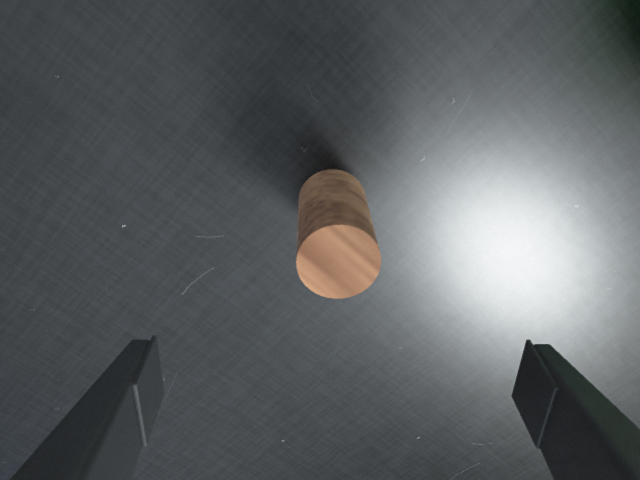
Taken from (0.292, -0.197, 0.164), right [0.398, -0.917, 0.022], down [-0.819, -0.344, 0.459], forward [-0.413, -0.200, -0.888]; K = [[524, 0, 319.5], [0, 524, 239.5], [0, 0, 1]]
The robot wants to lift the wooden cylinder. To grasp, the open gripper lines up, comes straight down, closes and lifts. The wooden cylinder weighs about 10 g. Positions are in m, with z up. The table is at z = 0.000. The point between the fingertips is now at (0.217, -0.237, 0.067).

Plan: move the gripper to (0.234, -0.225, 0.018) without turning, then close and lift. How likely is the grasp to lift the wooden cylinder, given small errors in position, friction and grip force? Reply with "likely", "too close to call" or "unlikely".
likely

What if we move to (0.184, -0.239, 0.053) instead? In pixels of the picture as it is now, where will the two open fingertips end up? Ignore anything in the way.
(145, 419) and (442, 421)

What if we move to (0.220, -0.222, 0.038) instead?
(133, 272) and (441, 277)

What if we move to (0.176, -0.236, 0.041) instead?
(141, 402) and (414, 404)

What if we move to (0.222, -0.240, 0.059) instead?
(184, 333) and (526, 337)

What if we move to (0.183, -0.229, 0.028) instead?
(137, 353) and (400, 356)
